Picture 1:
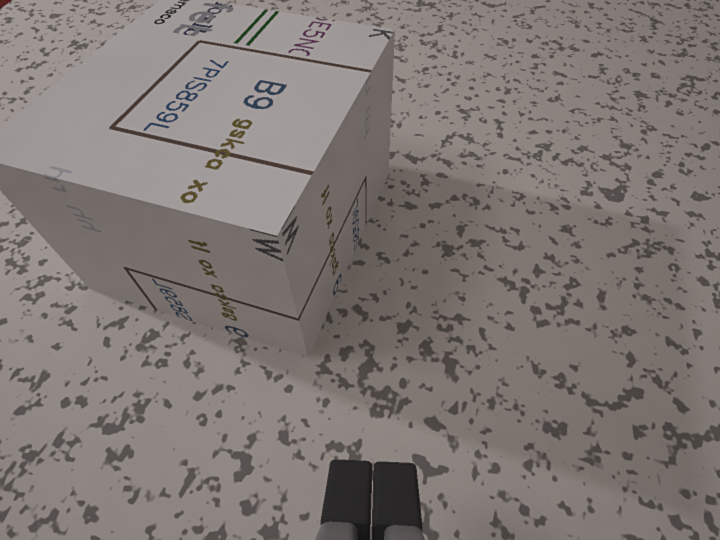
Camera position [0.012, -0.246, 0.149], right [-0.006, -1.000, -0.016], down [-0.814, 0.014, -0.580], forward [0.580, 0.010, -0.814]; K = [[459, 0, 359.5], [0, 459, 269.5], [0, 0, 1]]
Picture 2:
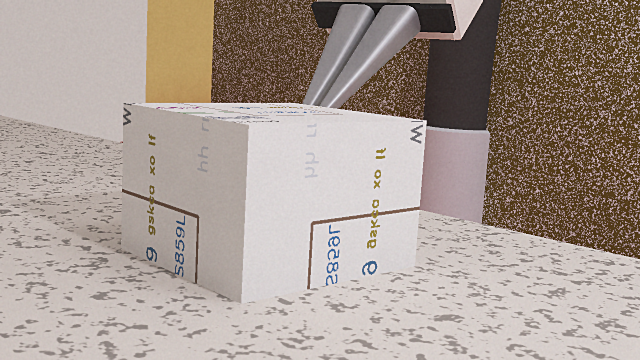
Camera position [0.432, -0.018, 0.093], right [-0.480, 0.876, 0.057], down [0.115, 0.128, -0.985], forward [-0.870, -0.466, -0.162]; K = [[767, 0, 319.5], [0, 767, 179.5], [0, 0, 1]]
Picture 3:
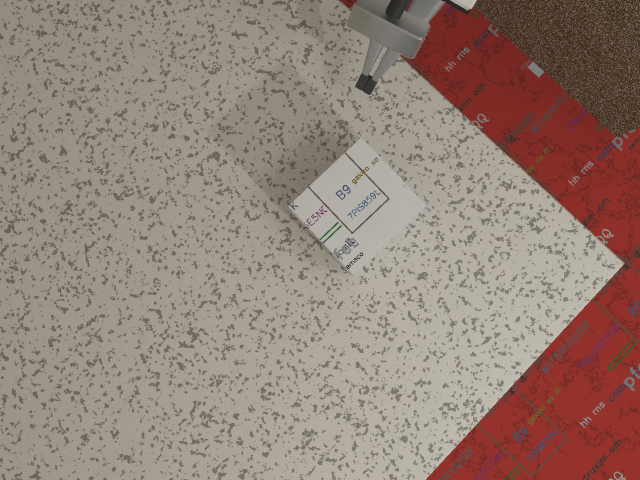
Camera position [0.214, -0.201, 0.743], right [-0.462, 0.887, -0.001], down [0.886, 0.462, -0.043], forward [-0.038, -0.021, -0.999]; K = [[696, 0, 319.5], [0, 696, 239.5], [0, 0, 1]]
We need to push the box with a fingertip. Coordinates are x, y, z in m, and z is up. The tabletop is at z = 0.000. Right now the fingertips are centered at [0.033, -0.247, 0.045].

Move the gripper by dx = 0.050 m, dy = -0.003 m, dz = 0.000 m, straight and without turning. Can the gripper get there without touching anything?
Yes

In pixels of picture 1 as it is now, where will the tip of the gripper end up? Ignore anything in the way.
[379, 278]

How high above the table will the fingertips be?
0.045 m
